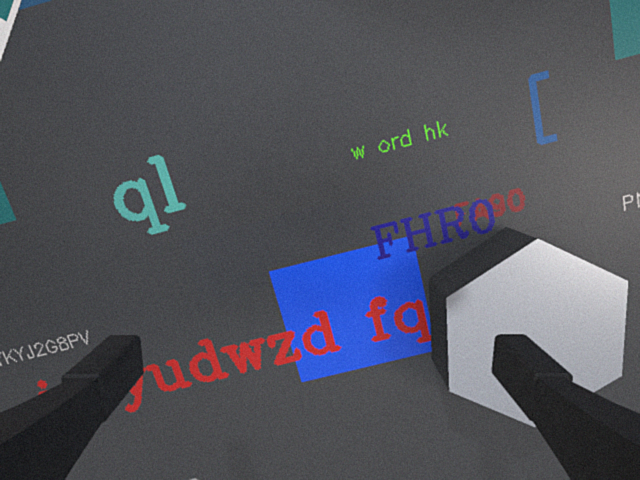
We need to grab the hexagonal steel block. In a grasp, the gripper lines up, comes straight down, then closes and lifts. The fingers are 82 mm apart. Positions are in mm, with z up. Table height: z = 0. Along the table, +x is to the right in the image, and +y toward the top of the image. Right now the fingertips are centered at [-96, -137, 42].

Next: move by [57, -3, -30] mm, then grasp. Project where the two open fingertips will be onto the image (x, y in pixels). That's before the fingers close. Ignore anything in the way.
[369, 316] and [632, 316]

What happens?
It's held firmly, and lifts cleanly.

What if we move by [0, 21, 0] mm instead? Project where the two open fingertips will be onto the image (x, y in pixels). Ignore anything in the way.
[134, 270] and [500, 269]
